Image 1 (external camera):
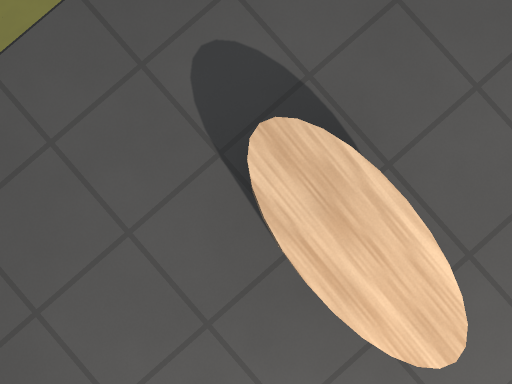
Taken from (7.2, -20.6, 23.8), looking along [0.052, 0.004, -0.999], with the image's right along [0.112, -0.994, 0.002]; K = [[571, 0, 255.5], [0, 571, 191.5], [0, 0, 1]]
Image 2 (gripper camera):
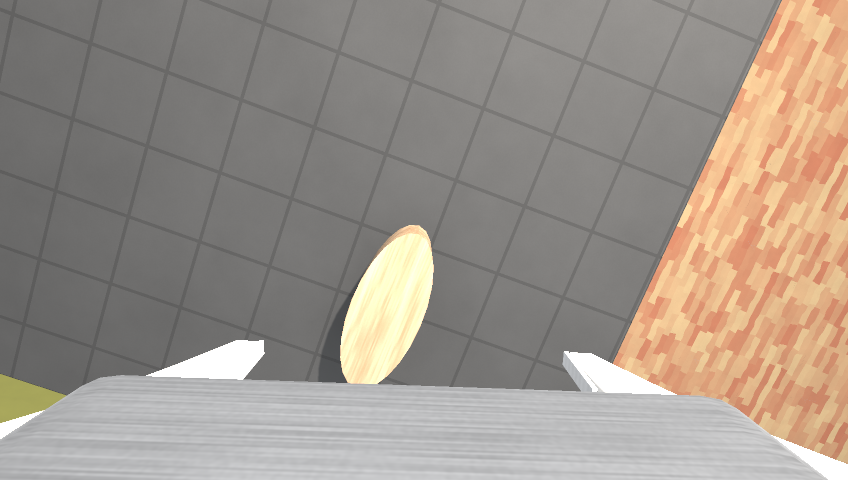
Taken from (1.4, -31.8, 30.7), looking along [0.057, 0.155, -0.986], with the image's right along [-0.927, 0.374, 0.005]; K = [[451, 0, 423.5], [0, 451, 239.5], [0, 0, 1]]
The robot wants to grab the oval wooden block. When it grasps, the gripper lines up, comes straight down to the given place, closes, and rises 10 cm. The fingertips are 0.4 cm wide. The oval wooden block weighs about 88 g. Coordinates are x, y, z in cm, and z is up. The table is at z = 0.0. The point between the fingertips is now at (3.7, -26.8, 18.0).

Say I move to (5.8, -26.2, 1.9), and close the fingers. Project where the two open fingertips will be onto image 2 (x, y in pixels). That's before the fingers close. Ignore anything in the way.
(323, 267) and (459, 272)

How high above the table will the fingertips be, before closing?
1.9 cm

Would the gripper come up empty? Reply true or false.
false

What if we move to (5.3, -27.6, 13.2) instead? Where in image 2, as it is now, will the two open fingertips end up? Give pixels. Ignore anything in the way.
(259, 294) and (481, 302)

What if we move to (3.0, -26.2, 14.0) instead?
(323, 313) and (554, 321)
